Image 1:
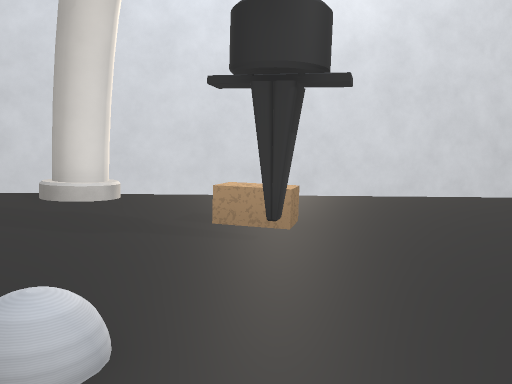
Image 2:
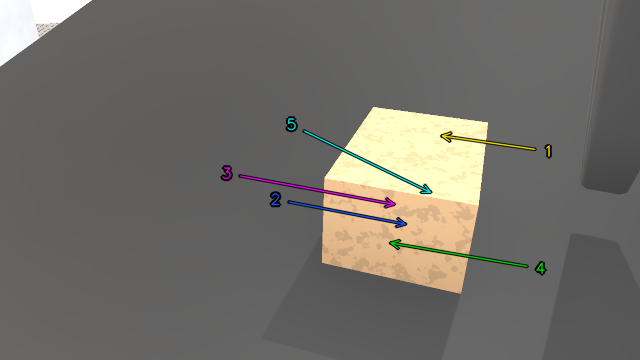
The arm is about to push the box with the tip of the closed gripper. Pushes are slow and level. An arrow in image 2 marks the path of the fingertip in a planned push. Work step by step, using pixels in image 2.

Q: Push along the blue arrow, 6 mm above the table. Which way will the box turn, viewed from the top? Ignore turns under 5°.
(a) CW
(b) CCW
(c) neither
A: Center of mass: (411, 187)
Path: (288, 201) to (405, 224)
Looking along the push, its line passes 9 mm right of the center of mass.
Pushing on the right turns it counterclockwise.
Answer: b
